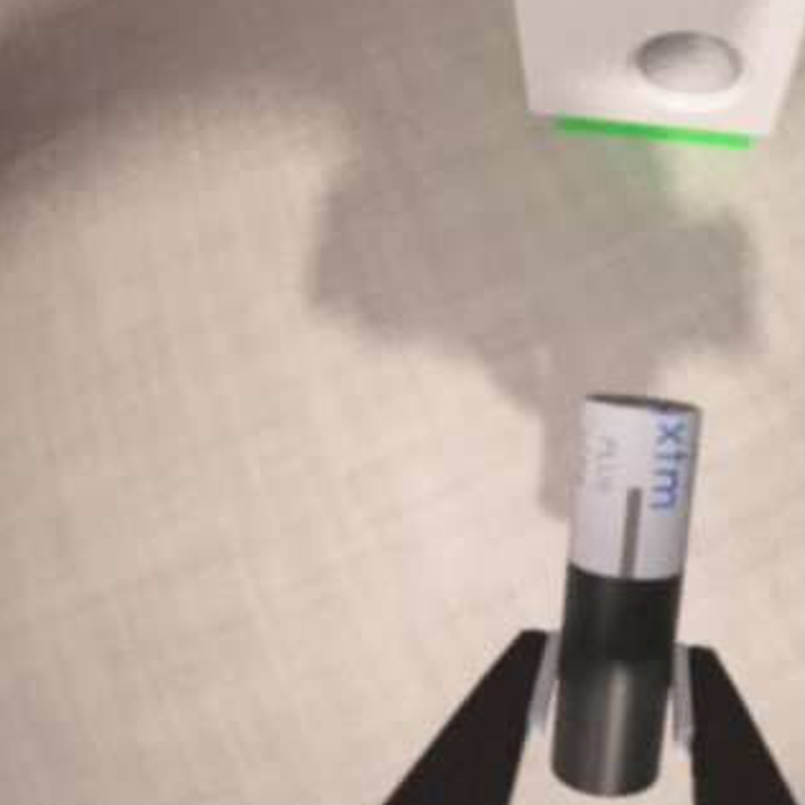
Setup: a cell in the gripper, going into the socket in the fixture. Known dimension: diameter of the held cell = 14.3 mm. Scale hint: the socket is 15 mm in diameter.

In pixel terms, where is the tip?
(642, 400)
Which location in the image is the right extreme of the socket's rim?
(741, 79)
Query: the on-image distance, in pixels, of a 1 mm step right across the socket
7.1
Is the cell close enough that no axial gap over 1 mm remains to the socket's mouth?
No
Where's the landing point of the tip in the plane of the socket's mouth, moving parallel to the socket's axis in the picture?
(674, 83)
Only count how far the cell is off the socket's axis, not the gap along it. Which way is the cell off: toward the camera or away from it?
Away from the camera, 2.3 mm.
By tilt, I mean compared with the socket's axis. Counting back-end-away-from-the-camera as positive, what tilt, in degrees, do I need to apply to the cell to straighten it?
-19 degrees
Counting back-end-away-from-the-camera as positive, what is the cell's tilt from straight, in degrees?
19 degrees
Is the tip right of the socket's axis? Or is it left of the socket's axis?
Left
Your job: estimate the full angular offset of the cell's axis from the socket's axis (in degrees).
19°
